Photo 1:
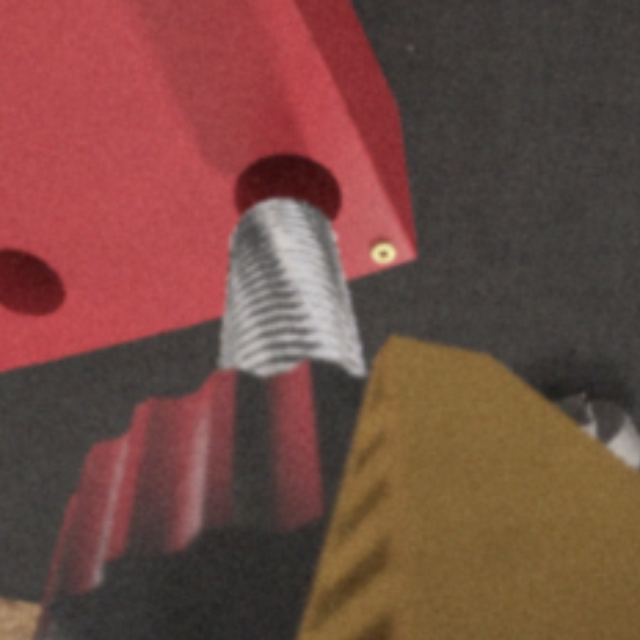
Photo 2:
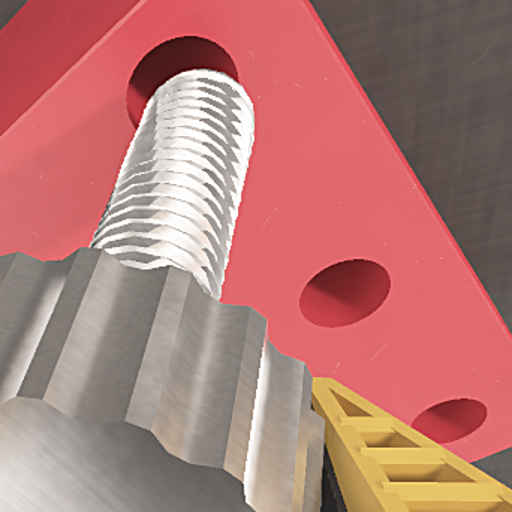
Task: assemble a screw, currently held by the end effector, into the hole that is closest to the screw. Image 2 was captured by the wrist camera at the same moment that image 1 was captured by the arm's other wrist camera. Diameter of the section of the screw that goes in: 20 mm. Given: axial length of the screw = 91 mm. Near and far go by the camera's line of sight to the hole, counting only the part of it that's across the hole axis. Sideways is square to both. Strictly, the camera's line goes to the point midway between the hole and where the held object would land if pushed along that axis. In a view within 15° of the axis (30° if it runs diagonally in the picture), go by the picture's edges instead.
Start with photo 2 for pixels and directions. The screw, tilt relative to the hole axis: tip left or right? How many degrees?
15 deg right
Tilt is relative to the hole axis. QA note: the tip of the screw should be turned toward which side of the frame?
Left
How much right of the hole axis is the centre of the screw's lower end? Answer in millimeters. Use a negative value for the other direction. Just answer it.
2
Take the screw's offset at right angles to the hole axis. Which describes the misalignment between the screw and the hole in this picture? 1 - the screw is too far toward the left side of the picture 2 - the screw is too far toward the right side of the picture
2
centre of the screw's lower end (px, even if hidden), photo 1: [283, 245]
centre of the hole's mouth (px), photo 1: [287, 198]
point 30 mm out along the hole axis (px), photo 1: [277, 310]
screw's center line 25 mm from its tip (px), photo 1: [287, 316]
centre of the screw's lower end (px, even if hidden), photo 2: [199, 123]
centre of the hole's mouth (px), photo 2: [182, 95]
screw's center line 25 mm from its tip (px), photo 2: [175, 200]
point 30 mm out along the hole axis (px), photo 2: [201, 183]
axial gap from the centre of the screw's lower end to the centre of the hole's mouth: 11 mm
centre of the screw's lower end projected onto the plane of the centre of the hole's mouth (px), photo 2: [192, 93]
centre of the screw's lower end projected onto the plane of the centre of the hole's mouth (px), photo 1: [286, 206]
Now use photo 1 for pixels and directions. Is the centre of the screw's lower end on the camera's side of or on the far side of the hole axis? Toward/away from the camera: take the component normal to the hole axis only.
far side
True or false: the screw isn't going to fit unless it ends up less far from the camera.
True
